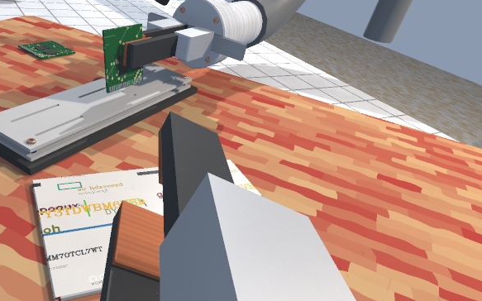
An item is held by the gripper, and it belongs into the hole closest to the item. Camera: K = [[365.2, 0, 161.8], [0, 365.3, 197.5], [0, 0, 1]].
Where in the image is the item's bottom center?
(125, 86)
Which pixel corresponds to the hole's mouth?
(119, 101)
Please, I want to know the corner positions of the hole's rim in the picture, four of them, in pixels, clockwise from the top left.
(100, 107), (134, 93), (136, 94), (102, 108)
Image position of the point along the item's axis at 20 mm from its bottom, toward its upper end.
(124, 58)
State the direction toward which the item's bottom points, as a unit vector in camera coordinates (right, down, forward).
[-0.01, 0.83, 0.55]
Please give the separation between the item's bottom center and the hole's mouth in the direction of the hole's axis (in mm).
10
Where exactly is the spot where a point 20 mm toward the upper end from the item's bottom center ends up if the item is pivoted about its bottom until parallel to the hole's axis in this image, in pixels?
(127, 59)
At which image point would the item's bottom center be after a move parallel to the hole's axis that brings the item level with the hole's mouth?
(124, 99)
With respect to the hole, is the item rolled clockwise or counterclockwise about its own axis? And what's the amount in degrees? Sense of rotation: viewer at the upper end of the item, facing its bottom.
2° clockwise
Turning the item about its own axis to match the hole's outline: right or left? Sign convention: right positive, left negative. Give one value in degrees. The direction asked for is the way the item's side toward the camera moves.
2
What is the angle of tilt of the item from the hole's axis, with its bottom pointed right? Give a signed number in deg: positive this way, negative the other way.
7
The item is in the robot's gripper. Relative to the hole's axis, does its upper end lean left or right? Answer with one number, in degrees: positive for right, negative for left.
-7
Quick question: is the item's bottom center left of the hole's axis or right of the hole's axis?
right
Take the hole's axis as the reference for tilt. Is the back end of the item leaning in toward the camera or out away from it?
away
